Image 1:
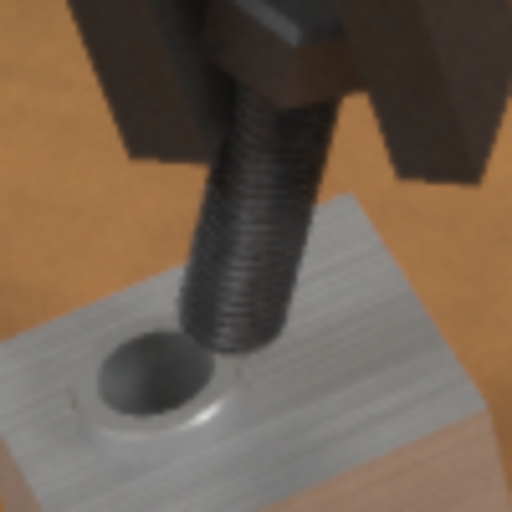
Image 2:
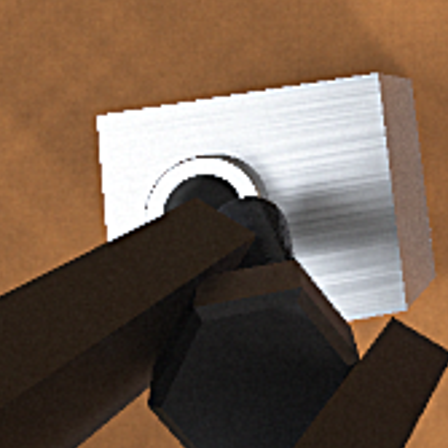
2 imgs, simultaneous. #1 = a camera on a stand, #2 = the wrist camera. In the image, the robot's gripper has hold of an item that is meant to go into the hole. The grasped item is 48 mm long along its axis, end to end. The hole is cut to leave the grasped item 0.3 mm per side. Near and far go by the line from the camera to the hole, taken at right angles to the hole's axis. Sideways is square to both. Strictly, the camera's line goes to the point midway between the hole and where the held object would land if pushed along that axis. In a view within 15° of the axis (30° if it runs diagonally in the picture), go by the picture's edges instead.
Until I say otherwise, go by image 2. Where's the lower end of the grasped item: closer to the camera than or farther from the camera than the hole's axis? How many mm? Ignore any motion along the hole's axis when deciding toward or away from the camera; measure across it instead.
Closer, 6.6 mm
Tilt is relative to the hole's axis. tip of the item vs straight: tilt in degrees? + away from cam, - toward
+13°
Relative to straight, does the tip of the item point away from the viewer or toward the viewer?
away
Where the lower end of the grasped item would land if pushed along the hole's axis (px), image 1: (243, 360)
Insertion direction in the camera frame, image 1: [0.04, 0.79, 0.62]
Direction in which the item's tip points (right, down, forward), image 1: [-0.30, 0.72, 0.63]
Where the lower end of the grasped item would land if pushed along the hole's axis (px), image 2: (260, 227)
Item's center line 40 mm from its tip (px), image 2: (255, 352)
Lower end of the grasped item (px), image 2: (247, 232)
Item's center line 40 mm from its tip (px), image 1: (302, 21)
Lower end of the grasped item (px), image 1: (230, 314)
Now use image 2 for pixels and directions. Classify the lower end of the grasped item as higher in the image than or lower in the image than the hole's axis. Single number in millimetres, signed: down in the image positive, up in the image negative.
4.1
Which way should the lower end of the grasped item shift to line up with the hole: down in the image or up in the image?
Up
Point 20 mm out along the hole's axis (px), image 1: (111, 215)
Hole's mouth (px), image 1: (155, 372)
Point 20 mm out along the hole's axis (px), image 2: (146, 229)
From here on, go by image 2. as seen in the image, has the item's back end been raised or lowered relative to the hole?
it's been lowered.
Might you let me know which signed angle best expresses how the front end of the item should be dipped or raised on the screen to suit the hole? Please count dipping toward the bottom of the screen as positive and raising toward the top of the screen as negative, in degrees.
+15°
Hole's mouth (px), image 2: (202, 213)
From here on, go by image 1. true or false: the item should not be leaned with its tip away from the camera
true
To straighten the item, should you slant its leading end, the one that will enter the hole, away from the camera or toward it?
toward
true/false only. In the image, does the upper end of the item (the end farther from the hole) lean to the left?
false
